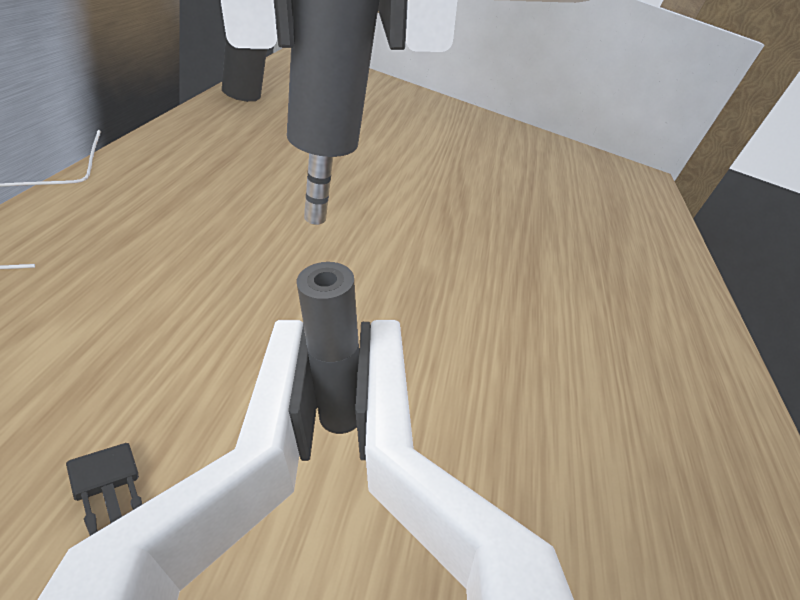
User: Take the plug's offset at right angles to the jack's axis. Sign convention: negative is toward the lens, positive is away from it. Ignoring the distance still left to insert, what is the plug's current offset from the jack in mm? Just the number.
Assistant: 5.2

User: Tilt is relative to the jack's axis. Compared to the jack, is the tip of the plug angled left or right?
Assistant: Left.

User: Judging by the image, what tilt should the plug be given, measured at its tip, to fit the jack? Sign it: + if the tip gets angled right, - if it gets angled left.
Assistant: 10.4°

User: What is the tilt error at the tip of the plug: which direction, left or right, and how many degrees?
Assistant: Left, 10.4°
